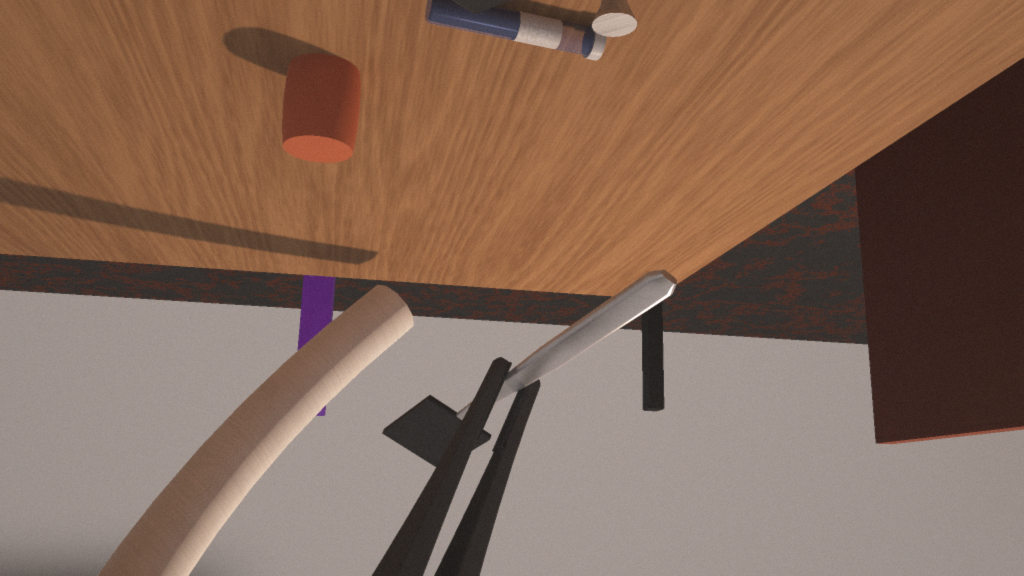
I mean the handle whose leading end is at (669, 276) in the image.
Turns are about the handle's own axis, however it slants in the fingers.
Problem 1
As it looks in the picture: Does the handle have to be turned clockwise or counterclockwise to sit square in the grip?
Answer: counterclockwise

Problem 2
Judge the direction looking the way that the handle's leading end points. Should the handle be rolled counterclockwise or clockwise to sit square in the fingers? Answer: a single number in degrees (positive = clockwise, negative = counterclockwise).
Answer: 4
